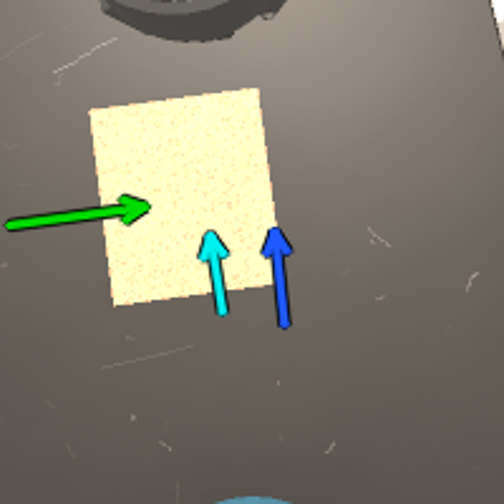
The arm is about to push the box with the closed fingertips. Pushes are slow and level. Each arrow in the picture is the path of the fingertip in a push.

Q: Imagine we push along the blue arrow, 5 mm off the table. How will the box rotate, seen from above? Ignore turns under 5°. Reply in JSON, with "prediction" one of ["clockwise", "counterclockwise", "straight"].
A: {"prediction": "counterclockwise"}
